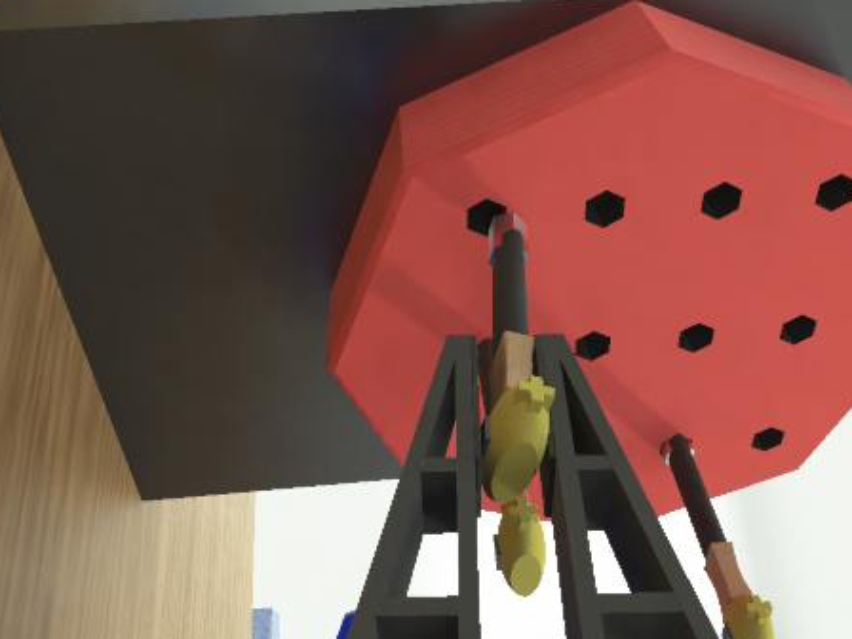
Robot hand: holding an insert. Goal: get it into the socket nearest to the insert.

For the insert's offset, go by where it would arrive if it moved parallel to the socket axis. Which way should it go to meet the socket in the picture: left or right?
Left
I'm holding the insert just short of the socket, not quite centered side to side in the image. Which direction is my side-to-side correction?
Leftward.
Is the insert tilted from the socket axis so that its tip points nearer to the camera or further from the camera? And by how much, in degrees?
further, 4°
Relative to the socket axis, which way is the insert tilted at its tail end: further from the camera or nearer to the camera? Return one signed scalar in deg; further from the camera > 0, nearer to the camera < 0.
-4
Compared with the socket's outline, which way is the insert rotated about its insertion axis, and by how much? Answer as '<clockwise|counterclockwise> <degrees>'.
clockwise 16
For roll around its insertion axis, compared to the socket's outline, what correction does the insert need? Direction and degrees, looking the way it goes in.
Counterclockwise 16°
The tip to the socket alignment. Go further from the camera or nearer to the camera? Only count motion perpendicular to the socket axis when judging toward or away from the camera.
nearer
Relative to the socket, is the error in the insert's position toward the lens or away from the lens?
Away from the lens
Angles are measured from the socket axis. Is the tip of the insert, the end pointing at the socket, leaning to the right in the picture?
Yes
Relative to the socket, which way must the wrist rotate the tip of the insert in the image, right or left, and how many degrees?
Left, 6 degrees
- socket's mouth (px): (486, 217)
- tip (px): (507, 227)
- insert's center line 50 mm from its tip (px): (512, 410)
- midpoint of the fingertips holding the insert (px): (504, 364)
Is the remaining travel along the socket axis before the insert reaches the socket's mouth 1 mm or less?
yes
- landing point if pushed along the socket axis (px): (507, 225)
